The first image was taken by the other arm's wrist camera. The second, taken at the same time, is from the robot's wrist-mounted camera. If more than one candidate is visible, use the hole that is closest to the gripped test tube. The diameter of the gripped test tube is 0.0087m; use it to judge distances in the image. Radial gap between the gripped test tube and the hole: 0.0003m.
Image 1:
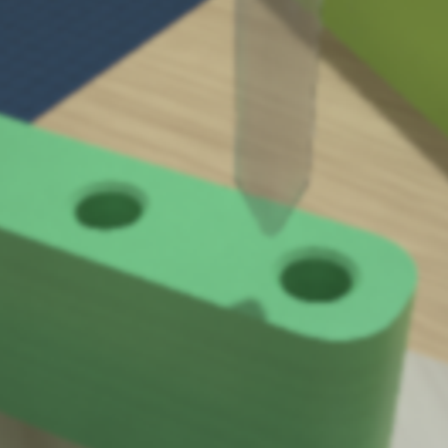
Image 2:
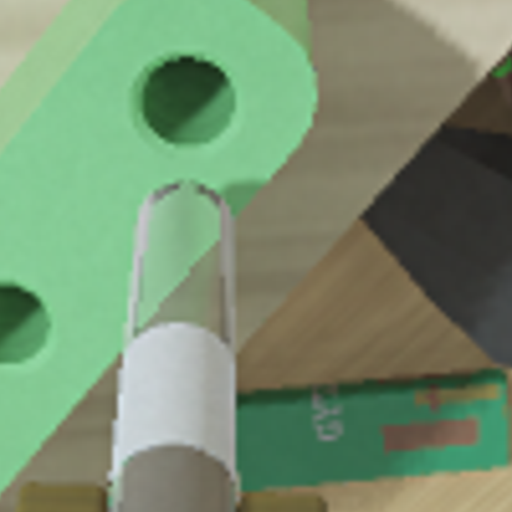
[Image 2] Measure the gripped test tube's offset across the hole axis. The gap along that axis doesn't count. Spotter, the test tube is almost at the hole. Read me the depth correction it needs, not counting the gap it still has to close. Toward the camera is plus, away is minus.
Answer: +6 mm
